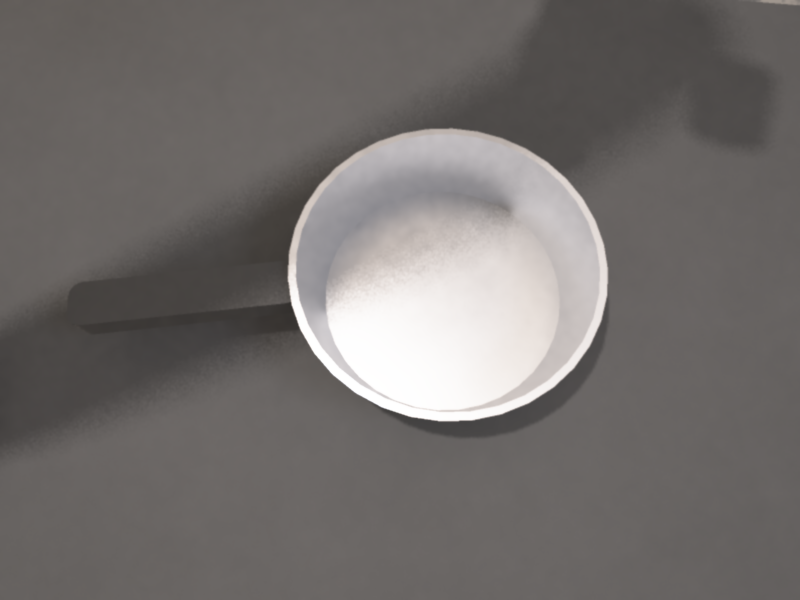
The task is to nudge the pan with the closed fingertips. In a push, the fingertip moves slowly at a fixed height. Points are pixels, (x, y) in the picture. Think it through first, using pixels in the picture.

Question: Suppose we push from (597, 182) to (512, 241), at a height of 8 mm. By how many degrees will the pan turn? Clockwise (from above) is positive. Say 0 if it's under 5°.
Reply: Center of mass: (430, 286)
Looking along the push, its line passes 4 mm left of the center of mass.
That leaves almost no lever to turn it.
Answer: 0
